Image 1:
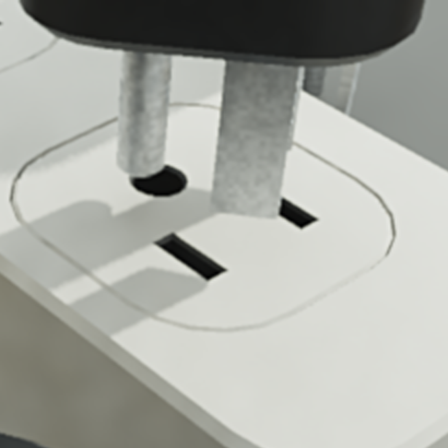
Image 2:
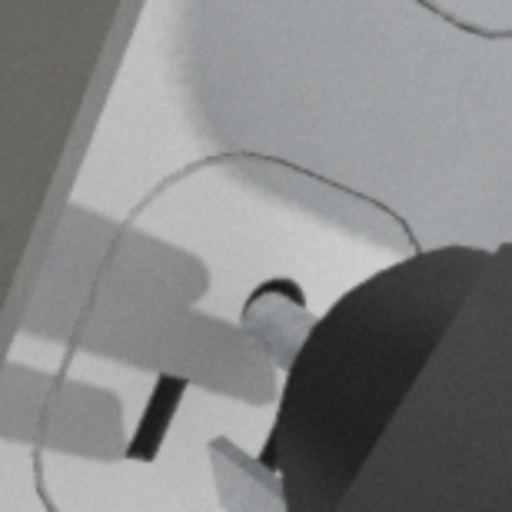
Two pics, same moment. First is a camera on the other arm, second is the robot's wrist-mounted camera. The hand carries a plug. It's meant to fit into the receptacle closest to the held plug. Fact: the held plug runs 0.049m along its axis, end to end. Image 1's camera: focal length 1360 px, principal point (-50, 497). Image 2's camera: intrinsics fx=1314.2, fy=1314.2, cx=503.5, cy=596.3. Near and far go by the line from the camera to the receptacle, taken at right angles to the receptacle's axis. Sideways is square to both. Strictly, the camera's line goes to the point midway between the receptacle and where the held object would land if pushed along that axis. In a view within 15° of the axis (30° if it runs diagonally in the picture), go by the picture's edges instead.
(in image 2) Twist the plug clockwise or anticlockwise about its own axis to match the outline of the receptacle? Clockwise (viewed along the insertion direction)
clockwise

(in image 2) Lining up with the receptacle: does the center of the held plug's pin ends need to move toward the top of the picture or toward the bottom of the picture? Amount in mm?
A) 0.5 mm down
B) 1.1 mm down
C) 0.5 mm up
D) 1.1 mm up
B

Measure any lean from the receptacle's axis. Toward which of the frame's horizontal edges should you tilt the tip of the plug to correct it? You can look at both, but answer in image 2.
Toward the top edge

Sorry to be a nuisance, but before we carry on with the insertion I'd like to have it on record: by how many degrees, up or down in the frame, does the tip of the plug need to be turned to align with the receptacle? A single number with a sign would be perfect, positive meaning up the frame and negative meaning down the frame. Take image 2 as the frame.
+4°
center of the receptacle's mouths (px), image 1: (199, 206)
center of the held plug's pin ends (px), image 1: (199, 173)
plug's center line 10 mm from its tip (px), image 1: (208, 78)
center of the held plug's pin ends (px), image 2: (274, 384)
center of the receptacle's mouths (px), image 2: (244, 377)
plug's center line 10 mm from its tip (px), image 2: (350, 435)
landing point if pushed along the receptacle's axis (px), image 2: (253, 367)
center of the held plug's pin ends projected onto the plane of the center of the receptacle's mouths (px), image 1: (195, 200)

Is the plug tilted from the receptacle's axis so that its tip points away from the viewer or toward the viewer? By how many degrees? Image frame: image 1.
toward, 3 degrees

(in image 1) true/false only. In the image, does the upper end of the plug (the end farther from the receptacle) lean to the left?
true

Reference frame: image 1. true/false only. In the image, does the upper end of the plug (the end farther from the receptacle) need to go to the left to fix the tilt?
false
